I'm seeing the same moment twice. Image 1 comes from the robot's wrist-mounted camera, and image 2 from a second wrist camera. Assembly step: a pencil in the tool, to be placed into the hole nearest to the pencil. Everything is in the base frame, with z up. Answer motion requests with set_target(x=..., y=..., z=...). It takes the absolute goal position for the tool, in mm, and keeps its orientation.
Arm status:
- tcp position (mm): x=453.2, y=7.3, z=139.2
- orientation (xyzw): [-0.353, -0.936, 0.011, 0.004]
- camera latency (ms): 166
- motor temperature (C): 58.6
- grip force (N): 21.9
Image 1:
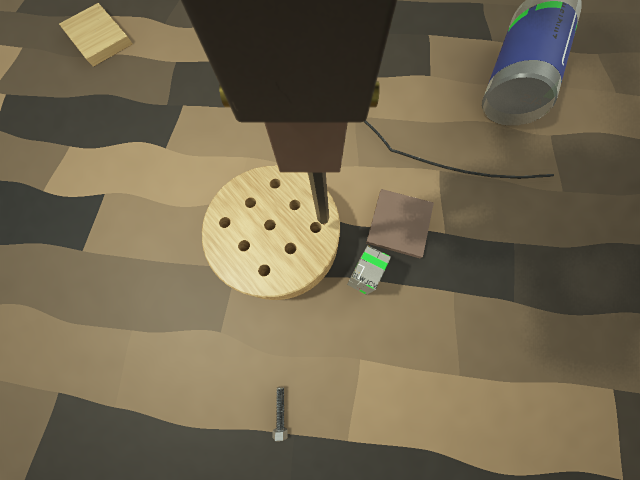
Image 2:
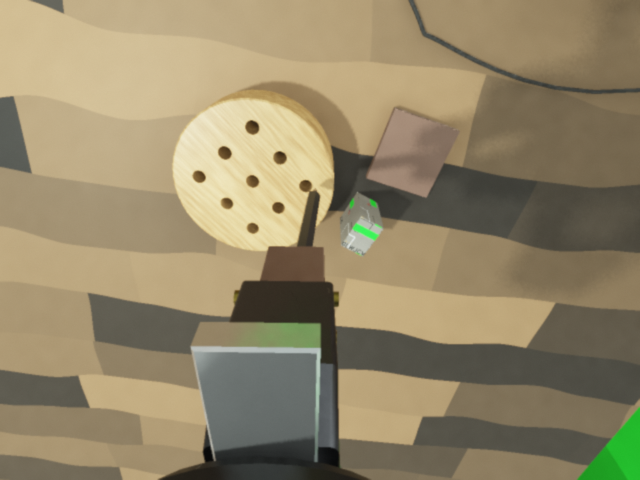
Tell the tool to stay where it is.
set_target(x=453.2, y=7.3, z=139.2)
